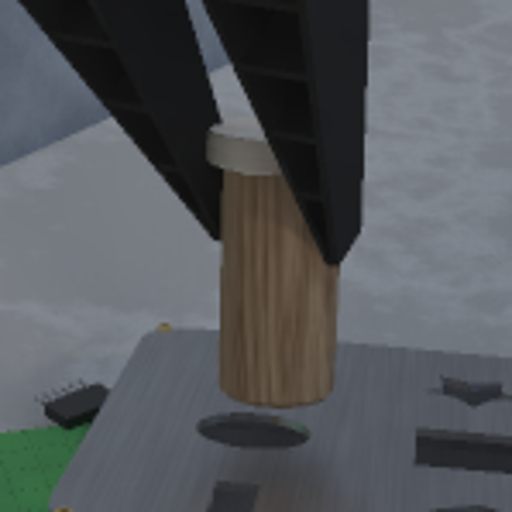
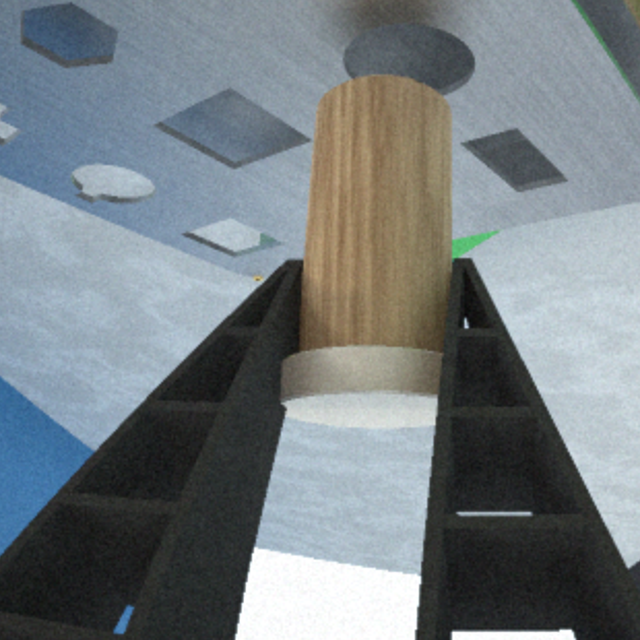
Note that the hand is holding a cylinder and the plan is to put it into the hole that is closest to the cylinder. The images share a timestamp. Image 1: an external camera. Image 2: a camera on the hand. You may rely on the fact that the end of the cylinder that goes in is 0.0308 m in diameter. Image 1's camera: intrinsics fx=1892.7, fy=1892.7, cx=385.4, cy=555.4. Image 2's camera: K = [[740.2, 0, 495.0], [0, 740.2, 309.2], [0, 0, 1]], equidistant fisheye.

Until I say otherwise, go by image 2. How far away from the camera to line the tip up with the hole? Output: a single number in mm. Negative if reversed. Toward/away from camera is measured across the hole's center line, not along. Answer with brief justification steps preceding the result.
Image 2: tip at [384, 108], hole at [409, 64]
Image 1: tip at [275, 393], hole at [254, 430]
Let g be the gap along the axis, d the offset away from image 2's camera, and s the offset to the right in image 2
s ≈ -4.9 mm
In image 2 it looks 10.4 mm out along the axis: 0.81 g + 0.58 d + 0.01 s = 10.4
In image 1 it looks 5.1 mm across the axis (right is positive): 0.66 d - 0.75 s = 5.1
Solving: g = 11.4 mm, d = 2.2 mm
=> -2.2

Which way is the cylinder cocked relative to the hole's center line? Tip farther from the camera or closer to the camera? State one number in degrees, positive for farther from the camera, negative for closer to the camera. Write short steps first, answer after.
Tip at [384, 108]
50 mm back along its center line: [376, 318]
If it were straight, that would be at [370, 319]
The difference has a component of 1.8 px closer to the camera
At about 1.34 px/mm, that's 1.8 / 1.34 = 1.3 mm
Its back end leans asin(1.3 / 50) = 1° that way, so its tip points farther from the camera
=> +1
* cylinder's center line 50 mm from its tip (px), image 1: [282, 205]
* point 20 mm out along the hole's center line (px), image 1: [258, 358]
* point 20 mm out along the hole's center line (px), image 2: [404, 137]
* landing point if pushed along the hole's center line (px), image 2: [387, 68]
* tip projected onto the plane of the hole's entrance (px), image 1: [273, 433]
